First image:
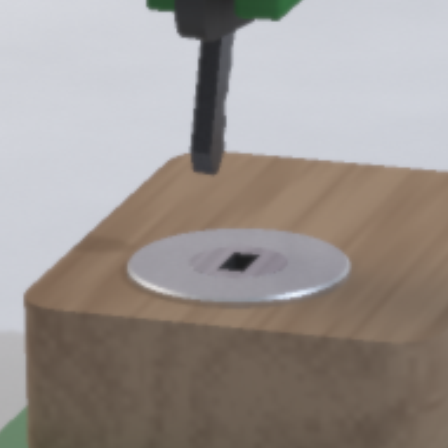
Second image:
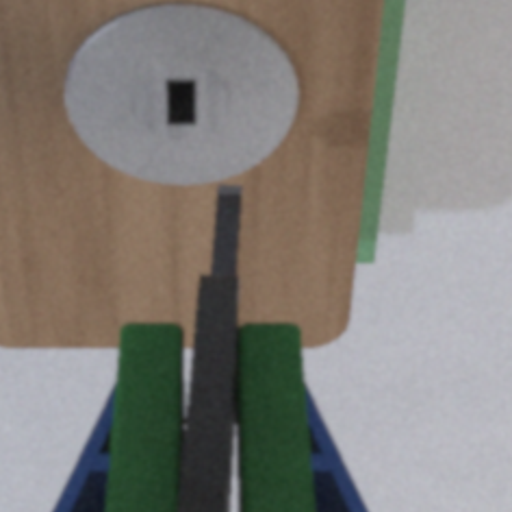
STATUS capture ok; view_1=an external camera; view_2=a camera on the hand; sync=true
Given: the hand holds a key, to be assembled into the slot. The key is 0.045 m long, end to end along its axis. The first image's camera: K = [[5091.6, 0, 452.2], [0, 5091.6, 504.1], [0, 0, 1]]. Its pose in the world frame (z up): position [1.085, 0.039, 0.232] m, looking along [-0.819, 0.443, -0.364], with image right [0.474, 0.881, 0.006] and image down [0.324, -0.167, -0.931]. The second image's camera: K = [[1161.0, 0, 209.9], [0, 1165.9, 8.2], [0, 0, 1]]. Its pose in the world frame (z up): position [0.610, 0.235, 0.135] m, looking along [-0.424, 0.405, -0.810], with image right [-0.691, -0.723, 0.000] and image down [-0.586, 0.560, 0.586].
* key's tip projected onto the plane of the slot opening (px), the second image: (229, 132)
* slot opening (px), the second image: (181, 102)

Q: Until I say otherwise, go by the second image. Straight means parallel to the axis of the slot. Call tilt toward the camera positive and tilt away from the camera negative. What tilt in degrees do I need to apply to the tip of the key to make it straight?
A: -7°

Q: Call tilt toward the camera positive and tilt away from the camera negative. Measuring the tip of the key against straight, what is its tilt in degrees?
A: +7°
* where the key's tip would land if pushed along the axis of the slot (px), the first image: (206, 246)

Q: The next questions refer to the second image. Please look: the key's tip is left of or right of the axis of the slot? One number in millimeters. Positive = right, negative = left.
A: 5.7
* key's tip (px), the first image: (205, 172)

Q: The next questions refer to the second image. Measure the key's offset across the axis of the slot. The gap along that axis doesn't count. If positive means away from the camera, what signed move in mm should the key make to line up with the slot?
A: -4.6 mm

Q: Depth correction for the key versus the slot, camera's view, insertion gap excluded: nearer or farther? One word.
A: nearer
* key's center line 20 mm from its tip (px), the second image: (219, 347)
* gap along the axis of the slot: 9.7 mm
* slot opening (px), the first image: (238, 262)
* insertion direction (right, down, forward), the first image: [-0.01, 0.93, 0.36]
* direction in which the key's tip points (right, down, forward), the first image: [-0.11, 0.96, 0.27]
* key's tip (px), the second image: (230, 190)
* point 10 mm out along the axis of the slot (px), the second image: (179, 161)

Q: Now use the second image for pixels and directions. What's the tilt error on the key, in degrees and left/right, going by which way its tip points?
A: 4° right
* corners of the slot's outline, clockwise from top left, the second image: (166, 79), (195, 79), (196, 124), (167, 124)
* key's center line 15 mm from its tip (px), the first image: (216, 53)

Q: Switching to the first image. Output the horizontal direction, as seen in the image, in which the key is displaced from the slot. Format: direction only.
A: left

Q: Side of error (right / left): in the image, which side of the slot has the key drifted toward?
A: Left

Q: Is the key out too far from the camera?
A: Yes

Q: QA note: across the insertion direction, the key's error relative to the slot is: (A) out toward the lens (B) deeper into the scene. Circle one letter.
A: B
